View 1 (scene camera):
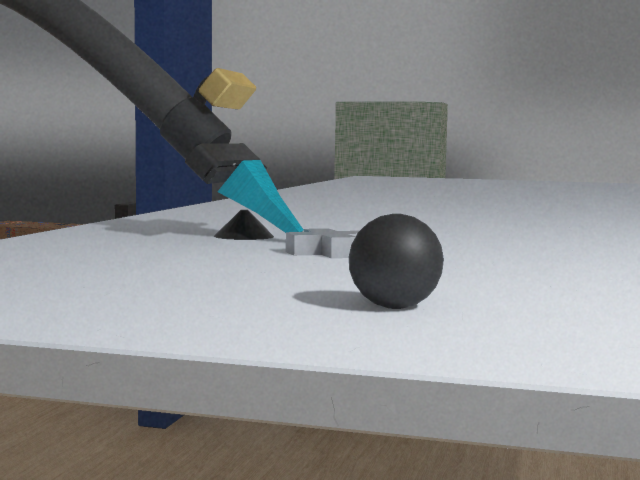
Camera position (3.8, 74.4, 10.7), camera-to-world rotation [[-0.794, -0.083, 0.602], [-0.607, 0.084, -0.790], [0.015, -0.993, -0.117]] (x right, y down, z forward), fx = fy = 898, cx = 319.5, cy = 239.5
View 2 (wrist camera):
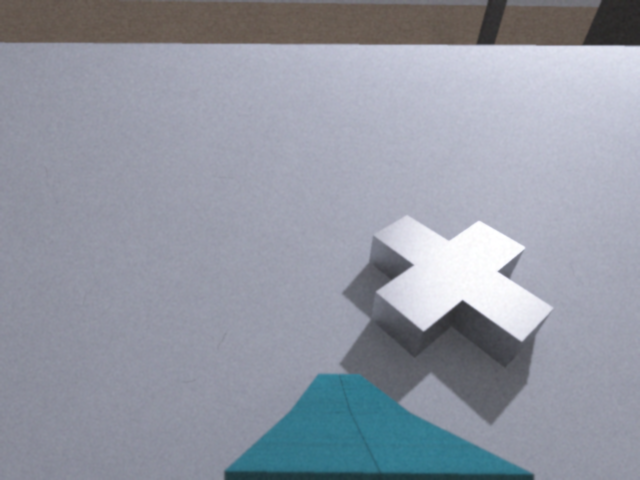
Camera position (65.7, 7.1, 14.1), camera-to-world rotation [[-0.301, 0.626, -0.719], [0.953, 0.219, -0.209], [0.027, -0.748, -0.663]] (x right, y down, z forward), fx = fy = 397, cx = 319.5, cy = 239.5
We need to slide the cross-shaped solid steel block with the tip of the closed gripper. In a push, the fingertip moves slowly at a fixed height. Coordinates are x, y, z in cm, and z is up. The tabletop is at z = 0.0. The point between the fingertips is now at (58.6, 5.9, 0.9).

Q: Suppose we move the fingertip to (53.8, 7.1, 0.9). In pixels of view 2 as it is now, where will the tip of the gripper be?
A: (394, 294)

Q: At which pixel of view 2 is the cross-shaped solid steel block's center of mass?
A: (450, 282)

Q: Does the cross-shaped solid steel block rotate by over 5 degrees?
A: Yes.

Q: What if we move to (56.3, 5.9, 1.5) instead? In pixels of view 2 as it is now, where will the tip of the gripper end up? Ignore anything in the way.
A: (355, 323)

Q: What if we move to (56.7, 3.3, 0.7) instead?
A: (291, 327)

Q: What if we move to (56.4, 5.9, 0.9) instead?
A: (353, 335)
